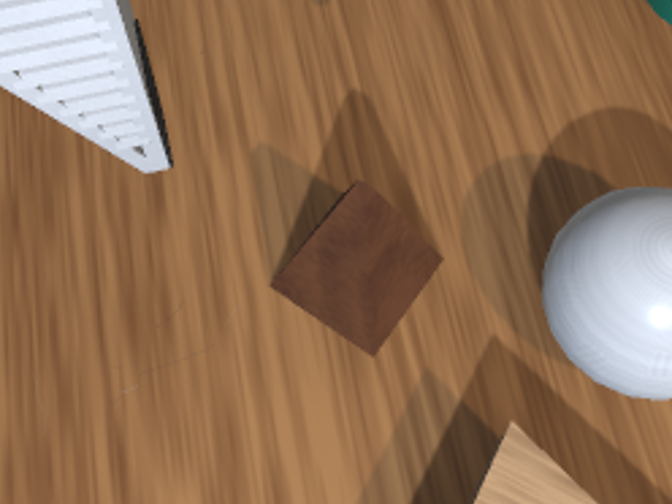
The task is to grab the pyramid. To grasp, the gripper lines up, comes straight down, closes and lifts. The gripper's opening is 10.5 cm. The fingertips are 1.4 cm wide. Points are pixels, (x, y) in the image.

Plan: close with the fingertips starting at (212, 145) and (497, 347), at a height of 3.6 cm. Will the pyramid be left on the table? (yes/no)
no
